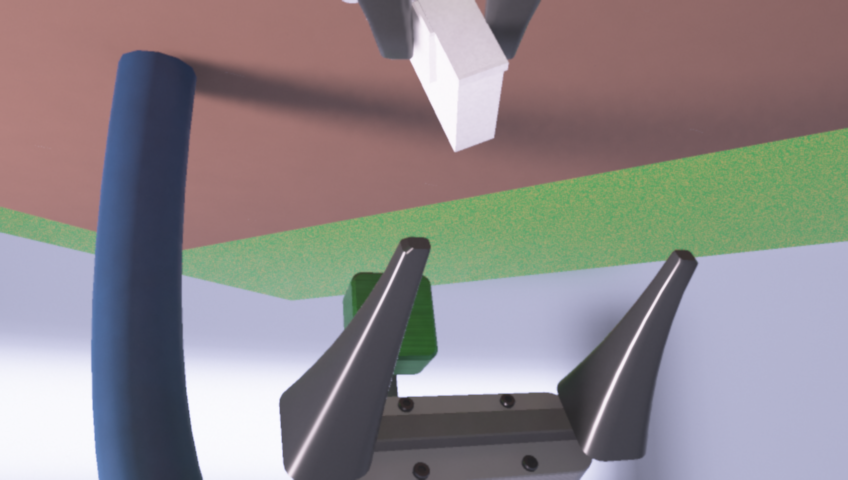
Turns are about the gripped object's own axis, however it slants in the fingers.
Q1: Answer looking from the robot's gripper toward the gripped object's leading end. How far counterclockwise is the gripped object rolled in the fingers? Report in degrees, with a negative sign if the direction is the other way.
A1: 24
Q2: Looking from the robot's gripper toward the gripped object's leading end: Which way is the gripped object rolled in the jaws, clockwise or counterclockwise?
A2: Counterclockwise
